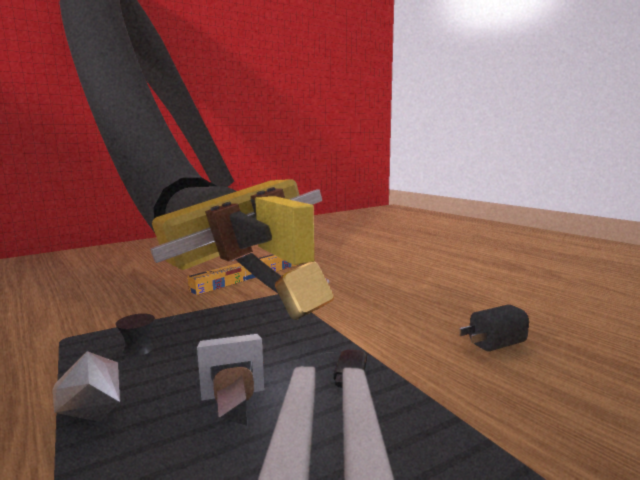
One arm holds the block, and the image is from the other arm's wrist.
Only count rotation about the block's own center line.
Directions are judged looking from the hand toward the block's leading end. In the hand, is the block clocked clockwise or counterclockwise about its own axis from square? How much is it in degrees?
counterclockwise, 12°
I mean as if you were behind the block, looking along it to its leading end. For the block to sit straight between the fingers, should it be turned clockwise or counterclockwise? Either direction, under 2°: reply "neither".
clockwise
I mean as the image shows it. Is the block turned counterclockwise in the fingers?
no
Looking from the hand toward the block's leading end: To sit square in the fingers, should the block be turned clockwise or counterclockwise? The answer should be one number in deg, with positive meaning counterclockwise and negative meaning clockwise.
-12
